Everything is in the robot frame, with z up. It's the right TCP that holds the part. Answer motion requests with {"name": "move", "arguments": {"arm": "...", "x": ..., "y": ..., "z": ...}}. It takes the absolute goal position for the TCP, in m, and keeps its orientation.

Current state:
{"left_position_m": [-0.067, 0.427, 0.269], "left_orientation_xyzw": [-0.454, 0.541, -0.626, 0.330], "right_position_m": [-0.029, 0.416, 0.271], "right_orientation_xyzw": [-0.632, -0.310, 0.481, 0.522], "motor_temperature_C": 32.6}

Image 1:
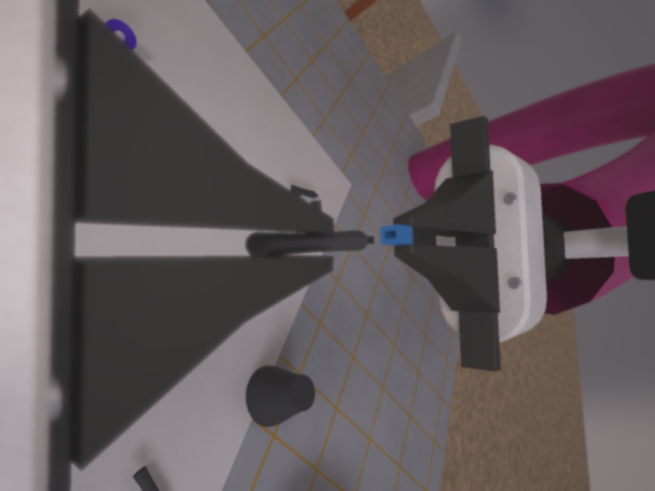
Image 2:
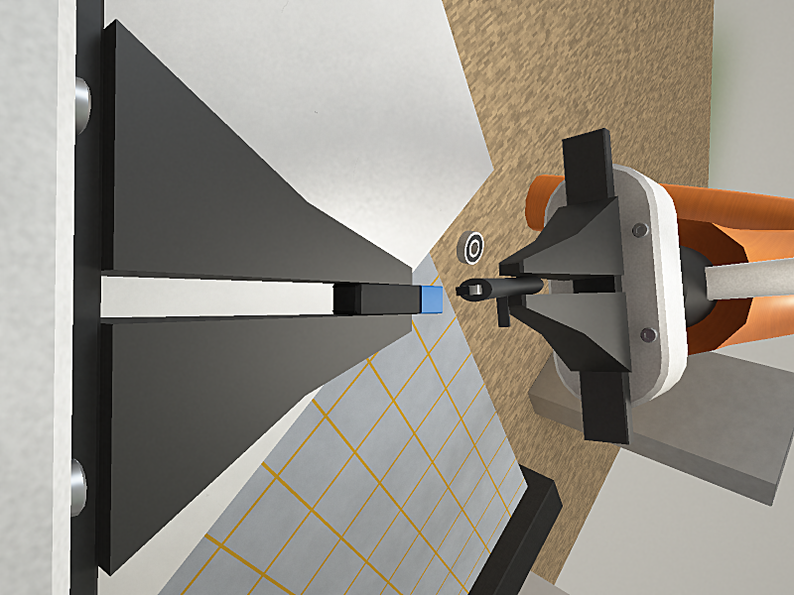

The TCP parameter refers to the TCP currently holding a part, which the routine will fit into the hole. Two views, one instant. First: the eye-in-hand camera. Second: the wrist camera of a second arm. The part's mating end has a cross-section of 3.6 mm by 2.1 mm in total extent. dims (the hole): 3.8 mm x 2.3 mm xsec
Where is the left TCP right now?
[-0.067, 0.427, 0.269]

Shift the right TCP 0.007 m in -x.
{"name": "move", "arguments": {"arm": "right", "x": -0.036, "y": 0.416, "z": 0.271}}
